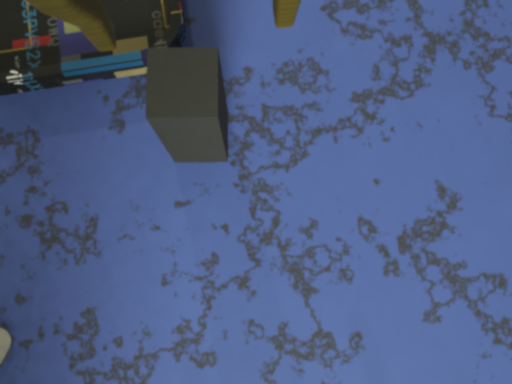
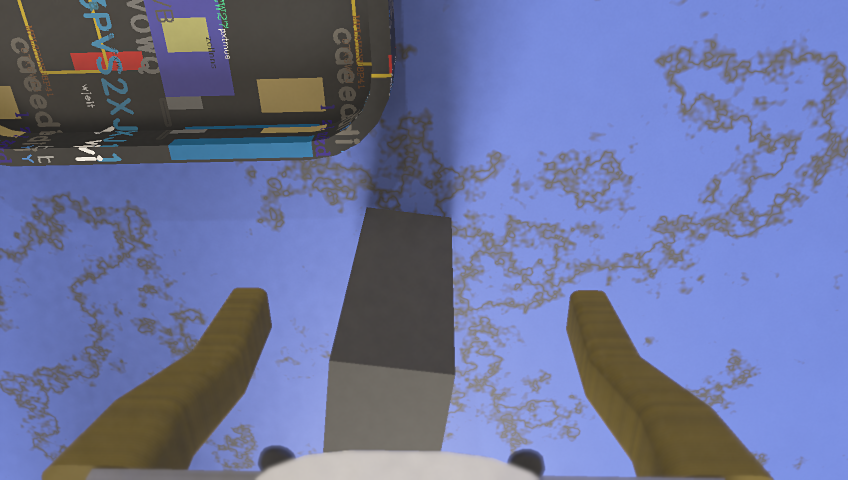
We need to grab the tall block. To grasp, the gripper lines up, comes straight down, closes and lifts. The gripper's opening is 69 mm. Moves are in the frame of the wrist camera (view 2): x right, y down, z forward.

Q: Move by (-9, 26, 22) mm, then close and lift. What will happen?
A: It's held firmly, and lifts cleanly.

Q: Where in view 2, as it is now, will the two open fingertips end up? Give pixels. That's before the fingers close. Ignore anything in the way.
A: (257, 397) and (515, 401)
